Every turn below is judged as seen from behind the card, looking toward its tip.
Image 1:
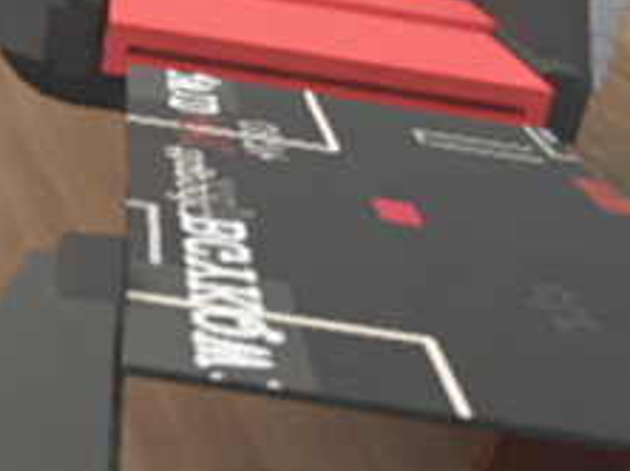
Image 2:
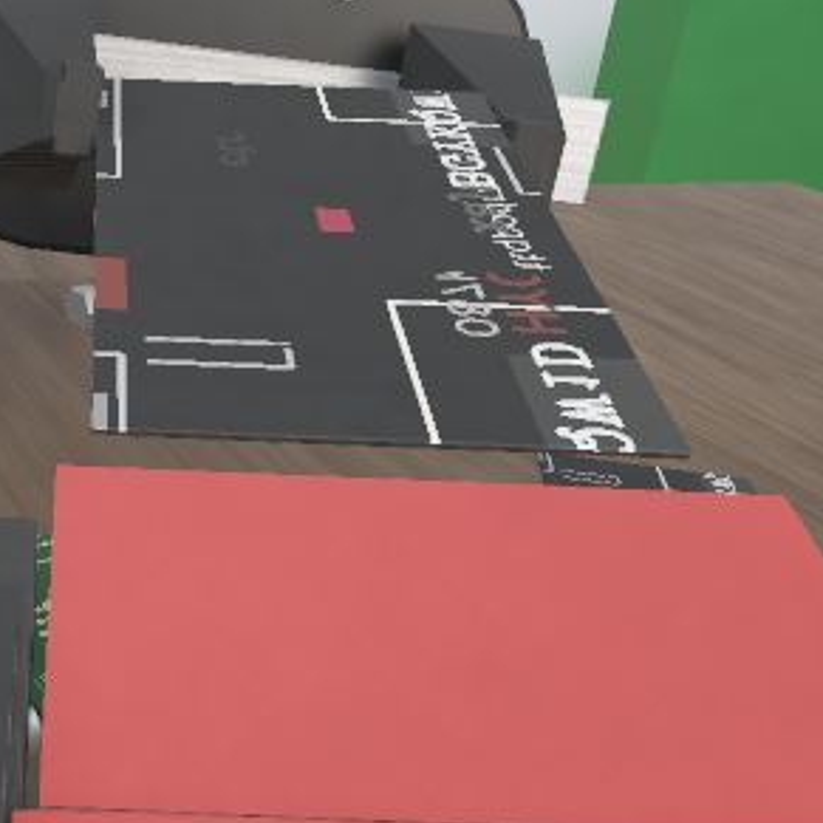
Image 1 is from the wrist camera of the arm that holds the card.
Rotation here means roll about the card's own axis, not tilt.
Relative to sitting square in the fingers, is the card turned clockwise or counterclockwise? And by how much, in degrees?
clockwise, 5°
